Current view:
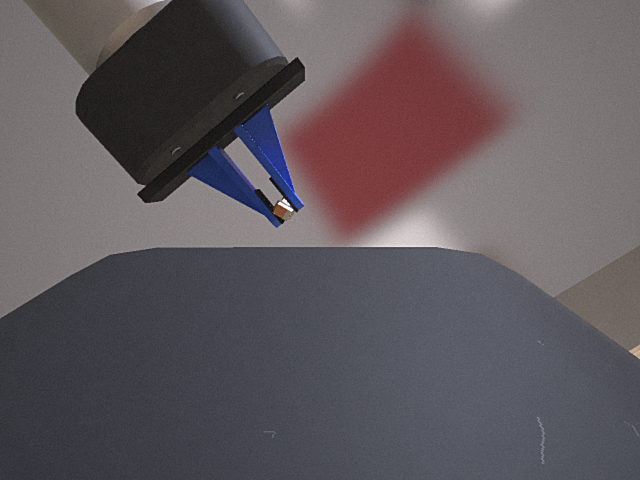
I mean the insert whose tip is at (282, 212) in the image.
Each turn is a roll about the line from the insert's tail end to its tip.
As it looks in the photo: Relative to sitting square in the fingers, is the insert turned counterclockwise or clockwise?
Counterclockwise

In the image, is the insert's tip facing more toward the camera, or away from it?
Toward

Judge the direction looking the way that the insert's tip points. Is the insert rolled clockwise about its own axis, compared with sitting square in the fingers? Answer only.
Yes

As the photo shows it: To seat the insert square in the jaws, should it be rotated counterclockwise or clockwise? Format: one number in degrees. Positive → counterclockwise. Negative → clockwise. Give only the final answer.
-20

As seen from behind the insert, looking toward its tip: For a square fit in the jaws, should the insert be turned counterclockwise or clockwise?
Counterclockwise
